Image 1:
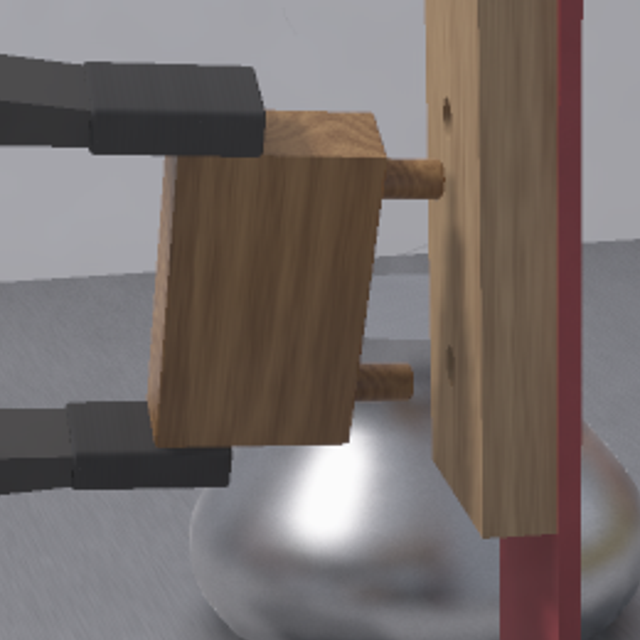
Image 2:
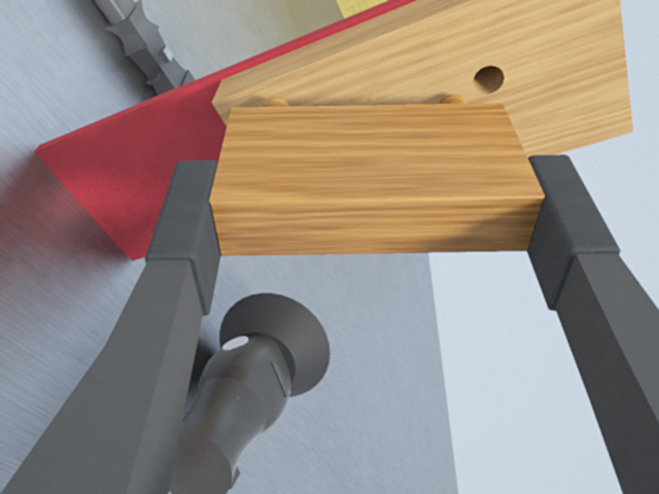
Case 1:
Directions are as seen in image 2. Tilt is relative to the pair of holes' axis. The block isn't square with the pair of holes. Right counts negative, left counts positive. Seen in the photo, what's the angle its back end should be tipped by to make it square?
4°
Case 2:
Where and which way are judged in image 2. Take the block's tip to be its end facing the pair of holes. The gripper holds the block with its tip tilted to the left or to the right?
The tip is tilted to the left.
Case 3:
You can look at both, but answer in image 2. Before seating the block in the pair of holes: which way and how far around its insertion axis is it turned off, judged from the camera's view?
clockwise 23°
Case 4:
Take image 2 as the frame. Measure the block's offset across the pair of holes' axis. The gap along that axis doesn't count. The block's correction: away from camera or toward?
Away from the camera.
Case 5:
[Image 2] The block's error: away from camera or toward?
Toward the camera.
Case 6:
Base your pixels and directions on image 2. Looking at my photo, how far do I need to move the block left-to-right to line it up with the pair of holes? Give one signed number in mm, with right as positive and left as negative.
+10.6 mm
